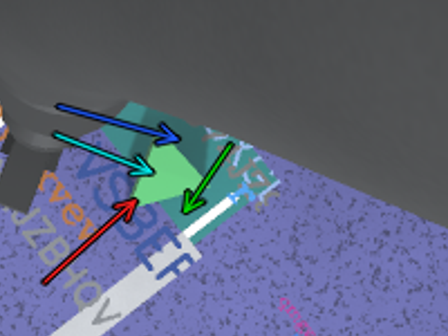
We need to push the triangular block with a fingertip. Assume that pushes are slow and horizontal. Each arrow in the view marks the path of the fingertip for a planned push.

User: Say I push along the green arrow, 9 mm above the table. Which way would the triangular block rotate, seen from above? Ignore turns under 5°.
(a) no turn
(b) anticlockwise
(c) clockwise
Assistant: c
